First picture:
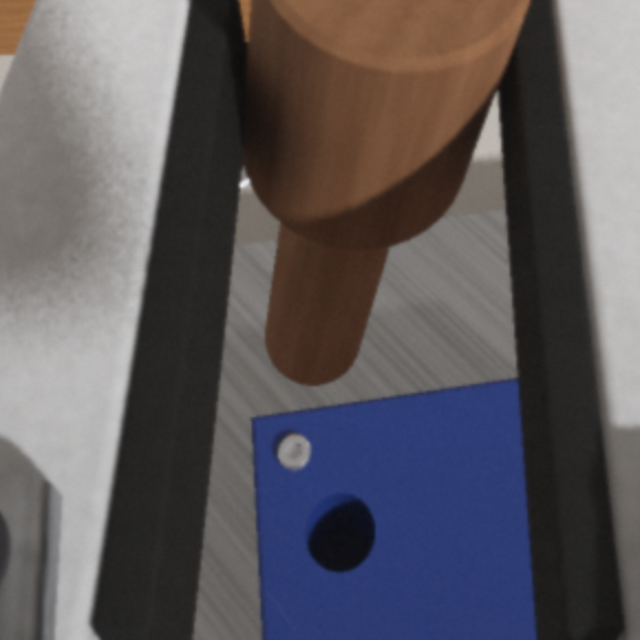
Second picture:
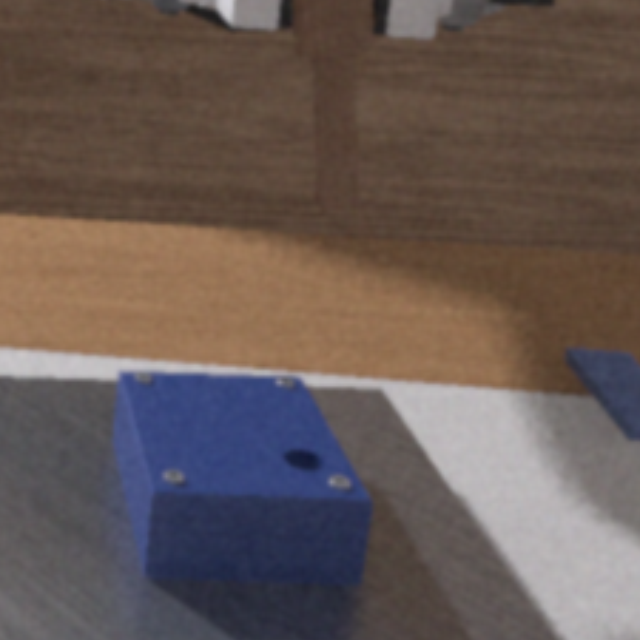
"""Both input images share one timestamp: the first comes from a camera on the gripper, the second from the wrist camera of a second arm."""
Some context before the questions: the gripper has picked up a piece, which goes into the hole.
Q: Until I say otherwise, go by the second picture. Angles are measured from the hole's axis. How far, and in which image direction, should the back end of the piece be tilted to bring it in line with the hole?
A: 8° to the right
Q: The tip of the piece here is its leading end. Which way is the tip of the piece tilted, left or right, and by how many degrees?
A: Right, 8 degrees
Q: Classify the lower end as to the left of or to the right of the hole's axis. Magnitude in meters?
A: Right, 0.0004 m
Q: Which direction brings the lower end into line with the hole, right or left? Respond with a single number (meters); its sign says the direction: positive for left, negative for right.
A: 0.0004
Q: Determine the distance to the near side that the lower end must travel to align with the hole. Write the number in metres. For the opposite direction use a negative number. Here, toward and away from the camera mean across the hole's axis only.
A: -0.0010
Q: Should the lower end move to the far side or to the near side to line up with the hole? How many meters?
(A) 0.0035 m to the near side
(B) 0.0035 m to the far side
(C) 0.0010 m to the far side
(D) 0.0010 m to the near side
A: C
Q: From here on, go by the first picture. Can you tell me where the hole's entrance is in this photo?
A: (340, 531)
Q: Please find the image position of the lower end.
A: (313, 335)
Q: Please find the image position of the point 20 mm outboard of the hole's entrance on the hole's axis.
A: (334, 485)
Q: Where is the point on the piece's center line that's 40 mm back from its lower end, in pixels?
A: (367, 83)
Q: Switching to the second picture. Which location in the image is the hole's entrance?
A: (303, 459)
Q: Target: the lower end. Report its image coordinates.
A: (337, 203)
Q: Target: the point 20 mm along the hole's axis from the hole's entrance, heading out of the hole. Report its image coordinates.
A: (313, 378)
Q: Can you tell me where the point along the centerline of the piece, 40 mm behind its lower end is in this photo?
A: (332, 13)
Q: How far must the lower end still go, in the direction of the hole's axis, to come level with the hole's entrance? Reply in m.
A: 0.0604 m
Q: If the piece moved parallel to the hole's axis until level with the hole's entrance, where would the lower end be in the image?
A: (305, 462)
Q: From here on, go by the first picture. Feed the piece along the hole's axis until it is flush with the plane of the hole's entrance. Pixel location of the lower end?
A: (338, 522)
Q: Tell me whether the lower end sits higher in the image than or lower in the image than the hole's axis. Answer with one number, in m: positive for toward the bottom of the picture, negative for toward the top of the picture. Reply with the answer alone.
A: -0.0011
